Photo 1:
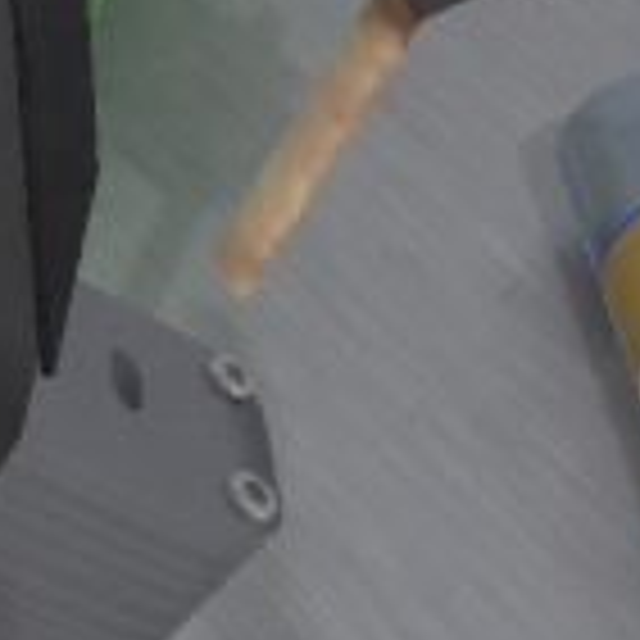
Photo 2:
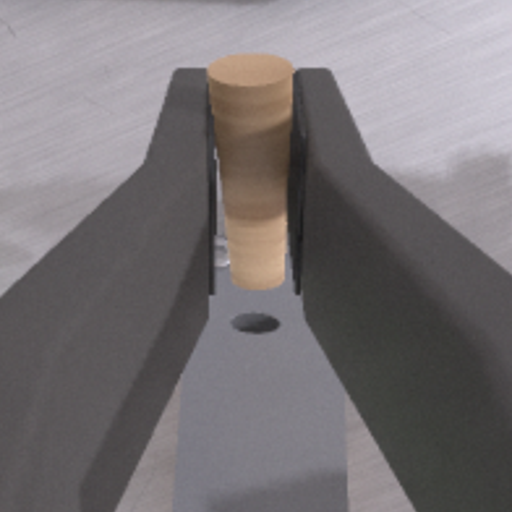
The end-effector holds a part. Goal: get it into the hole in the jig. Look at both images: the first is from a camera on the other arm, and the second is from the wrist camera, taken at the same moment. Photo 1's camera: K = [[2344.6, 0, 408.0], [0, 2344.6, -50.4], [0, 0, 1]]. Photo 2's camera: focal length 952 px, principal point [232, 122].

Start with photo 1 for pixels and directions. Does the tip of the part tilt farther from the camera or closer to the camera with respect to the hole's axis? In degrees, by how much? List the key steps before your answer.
If it were straight, the part would be seen about 64° from end-on
It's seen about 61° from end-on
Its rear end leans 64 - 61 = 3° closer to the camera, so its tip points farther from the camera
Answer: 3 degrees farther
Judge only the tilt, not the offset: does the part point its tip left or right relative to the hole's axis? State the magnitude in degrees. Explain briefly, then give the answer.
Tip at [233, 267]
30 mm back along its center line: [377, 36]
If it were straight, that would be at [424, 64]
The difference has a component of 52.8 px left
At about 10.26 px/mm, that's 52.8 / 10.26 = 5.1 mm
Its rear end leans asin(5.1 / 30) = 10° that way, so its tip points right
Answer: 10 degrees right
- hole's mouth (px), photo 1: [128, 379]
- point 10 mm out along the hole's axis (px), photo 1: [187, 315]
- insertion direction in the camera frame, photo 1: [-0.65, 0.70, 0.30]
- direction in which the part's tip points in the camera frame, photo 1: [-0.50, 0.80, 0.35]
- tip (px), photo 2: [257, 278]
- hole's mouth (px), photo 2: [255, 322]
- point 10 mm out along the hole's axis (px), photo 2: [256, 298]
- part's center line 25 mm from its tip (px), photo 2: [256, 227]
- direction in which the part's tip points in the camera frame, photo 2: [0.04, 0.45, 0.89]
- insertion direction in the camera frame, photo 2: [0.00, 0.61, 0.80]
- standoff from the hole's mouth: 17.5 mm
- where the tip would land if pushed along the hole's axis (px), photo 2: [255, 323]
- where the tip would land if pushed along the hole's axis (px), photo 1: [127, 379]
